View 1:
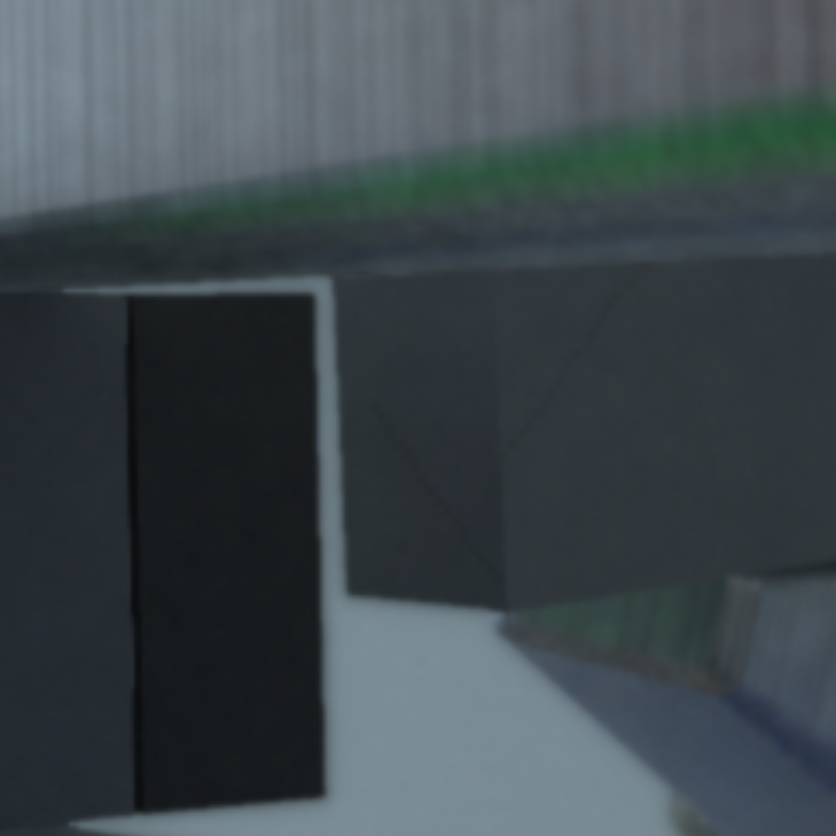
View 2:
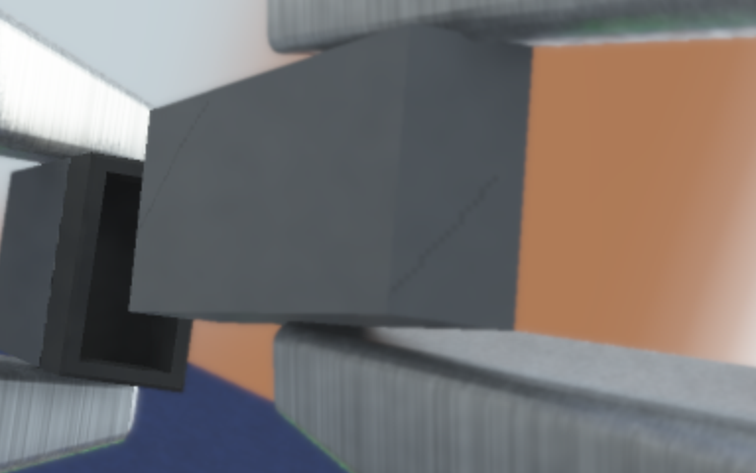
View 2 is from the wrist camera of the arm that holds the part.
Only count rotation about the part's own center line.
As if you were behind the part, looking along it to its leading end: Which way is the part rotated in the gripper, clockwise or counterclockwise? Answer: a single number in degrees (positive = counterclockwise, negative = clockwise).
-10.2
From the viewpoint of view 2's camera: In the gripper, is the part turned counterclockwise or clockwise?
clockwise
